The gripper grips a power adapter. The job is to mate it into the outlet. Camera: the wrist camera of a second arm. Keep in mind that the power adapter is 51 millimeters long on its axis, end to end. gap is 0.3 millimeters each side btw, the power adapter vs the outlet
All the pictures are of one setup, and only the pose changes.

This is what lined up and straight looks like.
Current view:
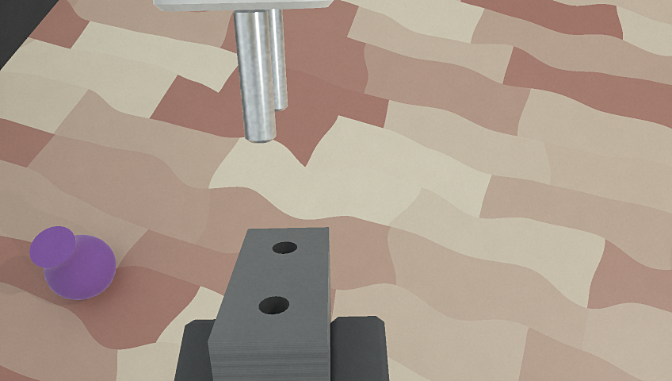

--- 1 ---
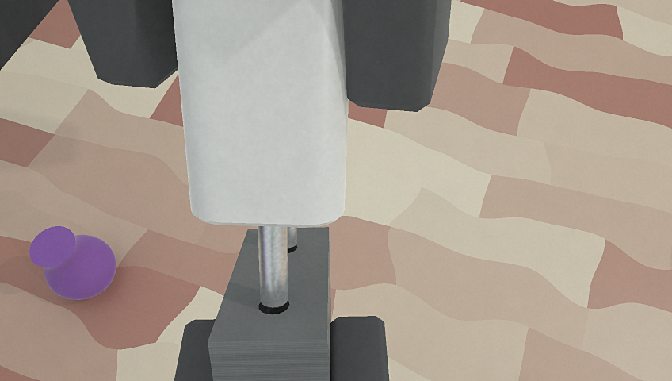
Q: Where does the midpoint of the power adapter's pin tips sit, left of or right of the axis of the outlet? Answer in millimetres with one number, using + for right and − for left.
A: 0.2
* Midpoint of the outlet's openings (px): [279, 273]
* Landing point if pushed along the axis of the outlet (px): [280, 273]
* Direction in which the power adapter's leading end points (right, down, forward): [-0.03, 0.93, 0.37]

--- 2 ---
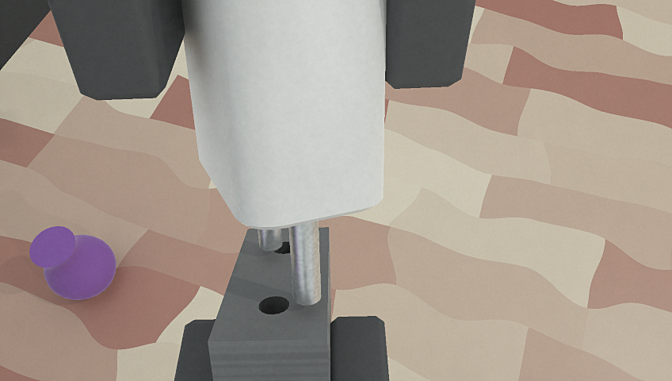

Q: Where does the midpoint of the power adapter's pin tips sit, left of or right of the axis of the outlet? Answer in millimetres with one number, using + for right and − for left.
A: 1.3

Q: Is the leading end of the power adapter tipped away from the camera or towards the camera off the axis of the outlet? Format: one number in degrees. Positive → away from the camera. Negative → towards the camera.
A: 0
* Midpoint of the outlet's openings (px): [279, 273]
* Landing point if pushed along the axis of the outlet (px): [287, 278]
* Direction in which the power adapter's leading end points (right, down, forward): [0.02, 0.93, 0.38]

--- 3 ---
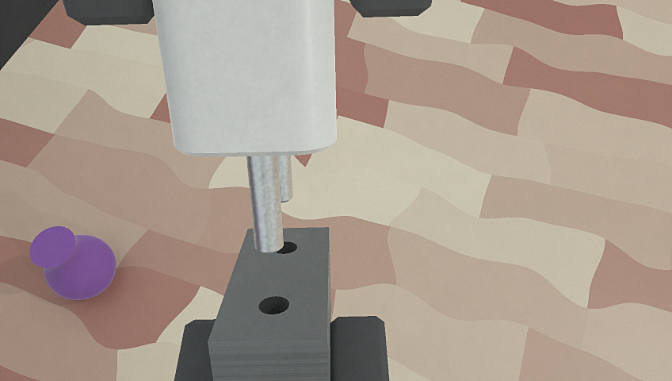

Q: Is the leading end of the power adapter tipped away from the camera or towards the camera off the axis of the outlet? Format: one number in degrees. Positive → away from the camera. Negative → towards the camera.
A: 0
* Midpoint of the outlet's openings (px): [279, 273]
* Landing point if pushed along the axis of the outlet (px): [279, 273]
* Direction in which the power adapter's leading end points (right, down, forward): [0.02, 0.93, 0.38]

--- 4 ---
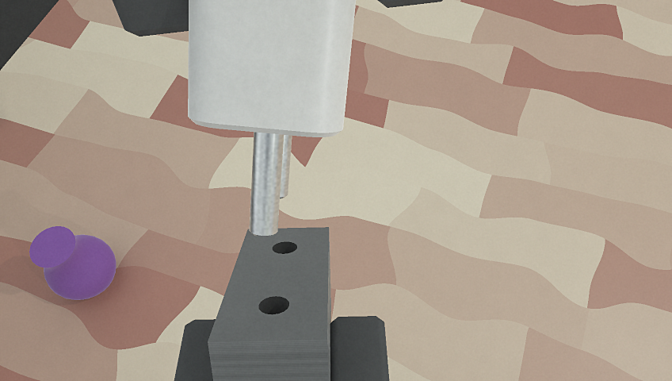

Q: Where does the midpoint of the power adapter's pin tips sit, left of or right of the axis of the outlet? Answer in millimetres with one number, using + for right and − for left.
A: -0.8

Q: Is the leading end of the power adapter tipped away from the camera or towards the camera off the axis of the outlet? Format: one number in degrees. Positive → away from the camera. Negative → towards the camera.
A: -4
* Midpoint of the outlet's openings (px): [279, 273]
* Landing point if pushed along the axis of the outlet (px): [274, 267]
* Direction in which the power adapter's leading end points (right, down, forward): [-0.09, 0.95, 0.29]

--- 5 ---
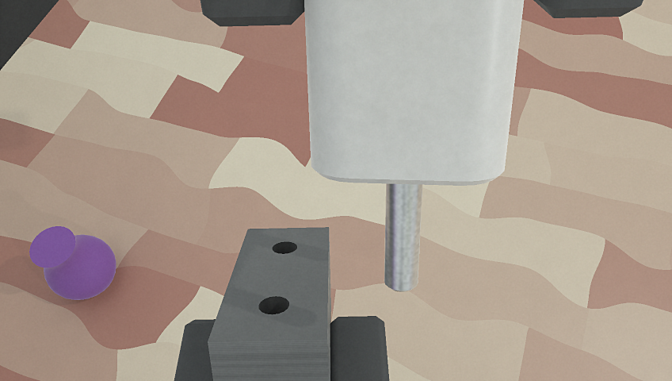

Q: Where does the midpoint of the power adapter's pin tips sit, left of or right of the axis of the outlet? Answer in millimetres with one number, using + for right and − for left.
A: 19.8

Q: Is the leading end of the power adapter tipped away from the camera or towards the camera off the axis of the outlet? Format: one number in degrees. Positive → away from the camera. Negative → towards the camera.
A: 0
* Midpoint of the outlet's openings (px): [279, 273]
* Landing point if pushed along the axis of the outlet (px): [399, 308]
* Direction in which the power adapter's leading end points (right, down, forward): [0.02, 0.93, 0.38]

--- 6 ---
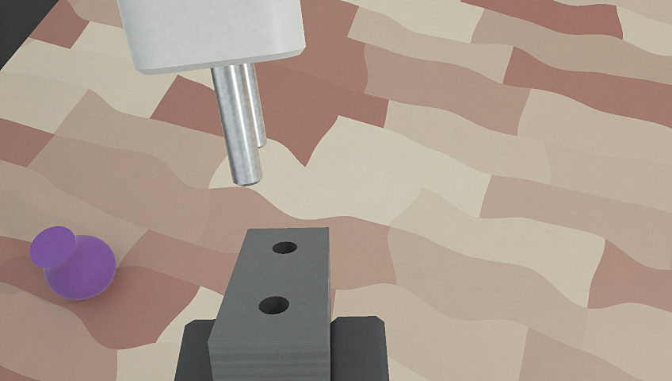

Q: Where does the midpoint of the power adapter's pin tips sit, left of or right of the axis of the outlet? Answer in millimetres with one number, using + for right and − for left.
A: -3.1

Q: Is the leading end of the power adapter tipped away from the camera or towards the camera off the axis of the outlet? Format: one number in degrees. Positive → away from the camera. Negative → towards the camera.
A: -2
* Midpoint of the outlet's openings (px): [279, 273]
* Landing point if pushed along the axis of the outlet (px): [262, 273]
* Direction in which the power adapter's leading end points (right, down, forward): [0.11, 0.93, 0.36]

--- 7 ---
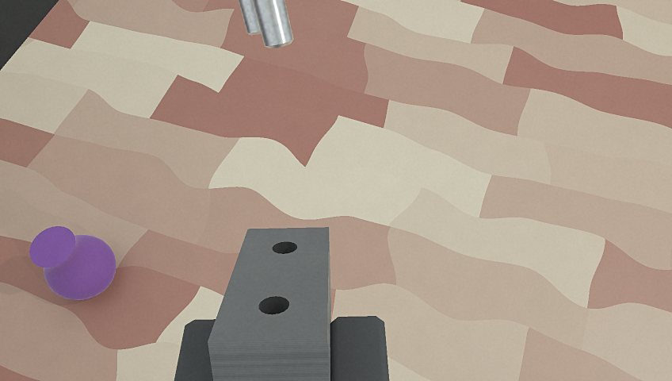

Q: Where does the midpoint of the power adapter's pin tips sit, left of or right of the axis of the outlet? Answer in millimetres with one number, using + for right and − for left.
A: 0.9

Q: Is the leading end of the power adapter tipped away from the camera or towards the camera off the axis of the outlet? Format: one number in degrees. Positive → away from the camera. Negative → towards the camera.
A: 3
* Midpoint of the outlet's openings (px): [279, 273]
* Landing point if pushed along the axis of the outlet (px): [283, 253]
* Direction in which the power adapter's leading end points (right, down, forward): [0.19, 0.88, 0.44]
